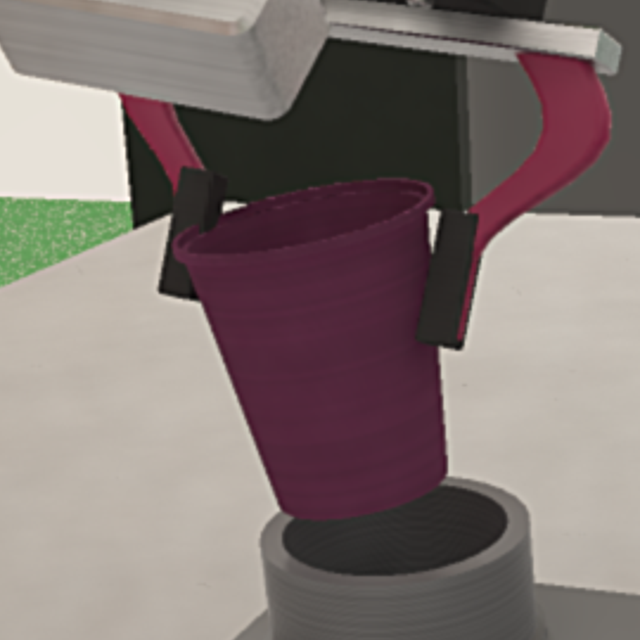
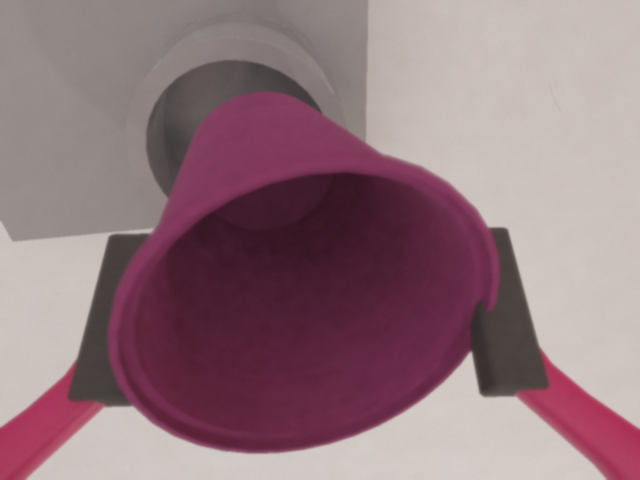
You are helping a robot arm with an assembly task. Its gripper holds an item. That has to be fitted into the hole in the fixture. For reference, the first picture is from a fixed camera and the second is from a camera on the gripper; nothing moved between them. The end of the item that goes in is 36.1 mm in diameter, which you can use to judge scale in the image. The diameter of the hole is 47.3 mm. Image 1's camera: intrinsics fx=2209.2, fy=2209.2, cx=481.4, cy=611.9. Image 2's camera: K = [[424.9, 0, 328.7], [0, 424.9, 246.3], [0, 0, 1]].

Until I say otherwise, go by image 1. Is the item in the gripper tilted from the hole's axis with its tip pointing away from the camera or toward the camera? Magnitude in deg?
4° toward
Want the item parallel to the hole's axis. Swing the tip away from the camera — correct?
yes
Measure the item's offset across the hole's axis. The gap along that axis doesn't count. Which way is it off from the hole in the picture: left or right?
Left
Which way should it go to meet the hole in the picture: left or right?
Right
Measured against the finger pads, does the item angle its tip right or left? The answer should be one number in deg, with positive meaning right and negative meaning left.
13
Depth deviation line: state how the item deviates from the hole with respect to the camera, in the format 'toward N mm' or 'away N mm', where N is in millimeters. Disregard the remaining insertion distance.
away 2 mm
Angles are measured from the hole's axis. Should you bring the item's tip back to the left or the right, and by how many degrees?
The left, 7°
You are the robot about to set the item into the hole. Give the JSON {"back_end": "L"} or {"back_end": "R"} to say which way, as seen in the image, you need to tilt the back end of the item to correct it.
{"back_end": "R"}
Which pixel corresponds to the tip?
(363, 485)
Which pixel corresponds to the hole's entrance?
(394, 527)
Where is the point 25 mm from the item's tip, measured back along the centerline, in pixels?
(337, 371)
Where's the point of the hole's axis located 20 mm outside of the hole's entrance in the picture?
(386, 438)
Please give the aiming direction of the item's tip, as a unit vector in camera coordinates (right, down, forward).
[0.19, 0.91, 0.38]
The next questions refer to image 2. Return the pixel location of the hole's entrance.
(242, 157)
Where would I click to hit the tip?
(265, 167)
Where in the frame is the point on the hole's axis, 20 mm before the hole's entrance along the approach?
(238, 193)
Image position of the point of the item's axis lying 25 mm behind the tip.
(283, 219)
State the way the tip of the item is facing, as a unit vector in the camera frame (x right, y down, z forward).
[-0.25, -0.56, 0.79]
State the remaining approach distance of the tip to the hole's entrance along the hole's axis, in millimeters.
9 mm
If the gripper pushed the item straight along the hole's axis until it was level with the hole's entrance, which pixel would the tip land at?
(265, 153)
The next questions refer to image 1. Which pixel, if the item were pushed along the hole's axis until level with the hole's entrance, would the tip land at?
(367, 525)
